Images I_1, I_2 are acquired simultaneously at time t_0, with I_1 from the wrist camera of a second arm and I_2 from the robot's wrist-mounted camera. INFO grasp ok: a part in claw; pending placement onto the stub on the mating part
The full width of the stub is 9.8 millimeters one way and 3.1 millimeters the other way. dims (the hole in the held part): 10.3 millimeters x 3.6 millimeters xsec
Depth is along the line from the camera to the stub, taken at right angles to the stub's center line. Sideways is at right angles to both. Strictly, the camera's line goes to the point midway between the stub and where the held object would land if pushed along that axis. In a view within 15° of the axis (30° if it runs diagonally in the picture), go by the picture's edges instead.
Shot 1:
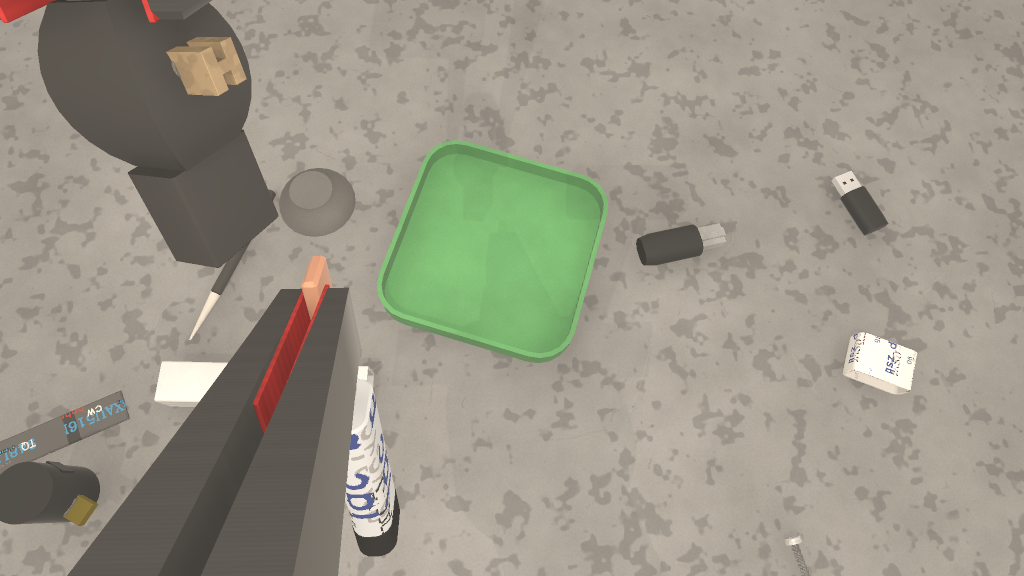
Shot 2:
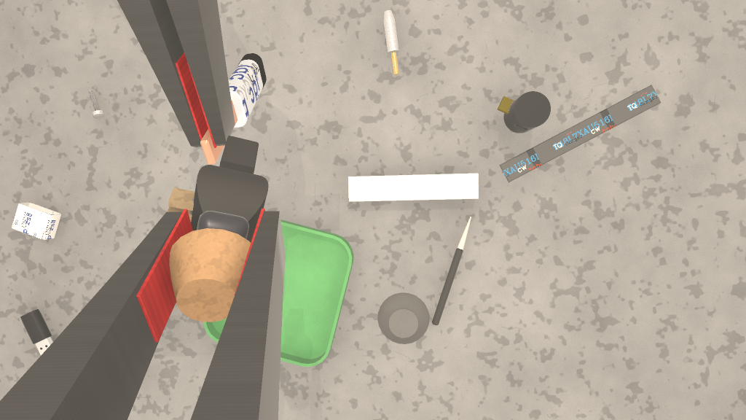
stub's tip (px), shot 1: (313, 268)
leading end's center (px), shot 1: (229, 238)
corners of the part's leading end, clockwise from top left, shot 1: (174, 261), (238, 210), (280, 216), (219, 269)
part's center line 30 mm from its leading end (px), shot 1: (152, 75)
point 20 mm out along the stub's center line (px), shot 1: (288, 173)
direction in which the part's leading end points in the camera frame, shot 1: [0.12, 0.78, 0.62]
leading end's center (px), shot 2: (239, 160)
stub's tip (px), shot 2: (207, 153)
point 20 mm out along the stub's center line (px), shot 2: (190, 183)
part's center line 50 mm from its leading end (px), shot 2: (217, 254)
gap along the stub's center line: 7.7 mm
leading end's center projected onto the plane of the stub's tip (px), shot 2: (244, 149)
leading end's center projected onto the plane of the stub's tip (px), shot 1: (241, 272)
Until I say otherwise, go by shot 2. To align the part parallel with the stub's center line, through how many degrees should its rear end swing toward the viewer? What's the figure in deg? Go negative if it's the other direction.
-4
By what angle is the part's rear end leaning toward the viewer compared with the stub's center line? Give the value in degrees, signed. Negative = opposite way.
4
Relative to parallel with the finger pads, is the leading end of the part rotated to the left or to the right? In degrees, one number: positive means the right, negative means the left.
-6
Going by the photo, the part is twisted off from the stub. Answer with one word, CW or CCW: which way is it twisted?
CW
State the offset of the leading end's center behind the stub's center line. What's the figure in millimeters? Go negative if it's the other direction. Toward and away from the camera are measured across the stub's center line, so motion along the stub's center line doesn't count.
-8.3
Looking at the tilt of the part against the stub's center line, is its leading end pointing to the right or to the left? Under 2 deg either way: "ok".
left
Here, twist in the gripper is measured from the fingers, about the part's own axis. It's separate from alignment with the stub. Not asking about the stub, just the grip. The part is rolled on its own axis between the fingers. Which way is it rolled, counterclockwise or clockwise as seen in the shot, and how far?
Clockwise, 19°
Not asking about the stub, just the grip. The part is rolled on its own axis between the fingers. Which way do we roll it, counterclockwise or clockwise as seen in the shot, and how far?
Counterclockwise, 19°
